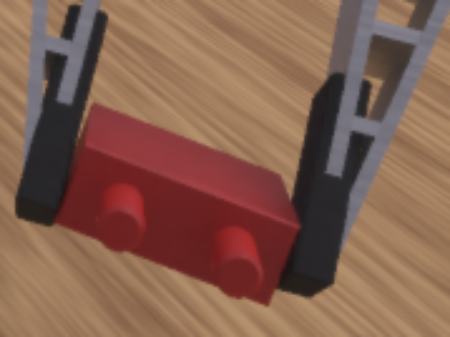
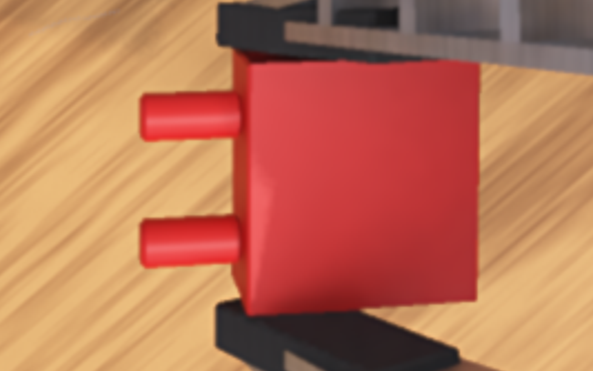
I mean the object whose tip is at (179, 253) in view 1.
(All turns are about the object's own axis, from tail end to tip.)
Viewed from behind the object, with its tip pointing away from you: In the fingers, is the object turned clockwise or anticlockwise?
anticlockwise
